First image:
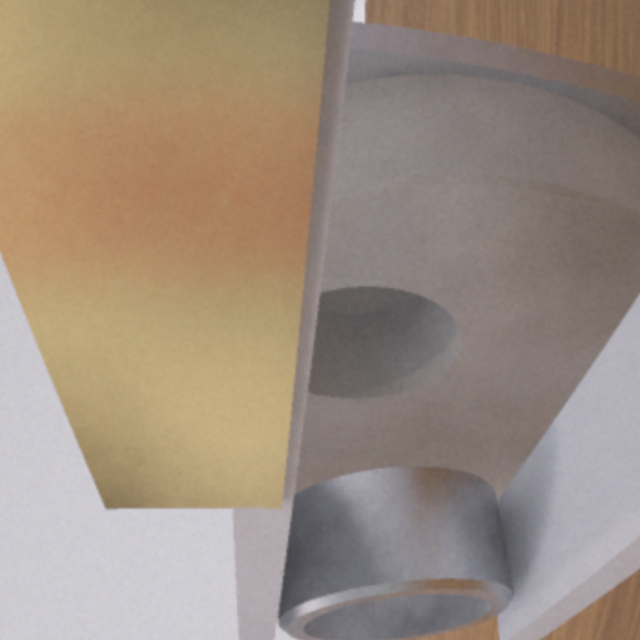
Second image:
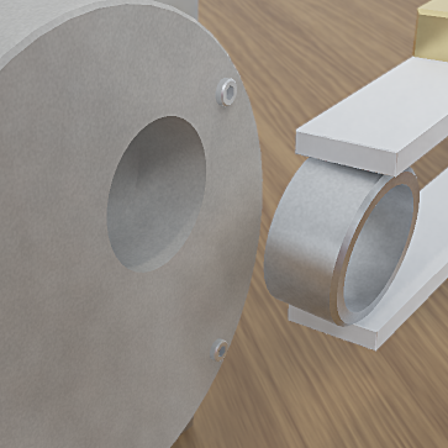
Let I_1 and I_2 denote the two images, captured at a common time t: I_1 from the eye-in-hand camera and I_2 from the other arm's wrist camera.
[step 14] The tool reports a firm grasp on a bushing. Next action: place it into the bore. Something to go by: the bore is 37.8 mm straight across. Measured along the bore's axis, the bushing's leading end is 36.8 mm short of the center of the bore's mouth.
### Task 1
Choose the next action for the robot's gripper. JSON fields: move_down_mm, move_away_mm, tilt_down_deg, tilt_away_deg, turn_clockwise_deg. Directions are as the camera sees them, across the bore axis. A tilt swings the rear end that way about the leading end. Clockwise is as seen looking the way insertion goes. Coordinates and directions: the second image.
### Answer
{"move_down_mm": 3.7, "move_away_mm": -7.0, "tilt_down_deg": -4, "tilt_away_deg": -2, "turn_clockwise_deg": 0}
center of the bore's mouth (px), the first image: x=361, y=348
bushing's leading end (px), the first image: x=383, y=514
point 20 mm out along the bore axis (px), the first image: x=367, y=442
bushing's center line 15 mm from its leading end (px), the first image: x=395, y=606
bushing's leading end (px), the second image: x=310, y=223
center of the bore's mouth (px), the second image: x=159, y=196
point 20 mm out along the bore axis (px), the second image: x=227, y=217
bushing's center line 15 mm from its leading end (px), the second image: x=370, y=246
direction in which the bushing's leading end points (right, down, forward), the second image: [-0.76, -0.40, 0.50]
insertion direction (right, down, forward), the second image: [-0.77, -0.34, 0.55]
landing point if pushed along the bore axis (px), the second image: x=179, y=186
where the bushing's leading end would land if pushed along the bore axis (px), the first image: x=368, y=324
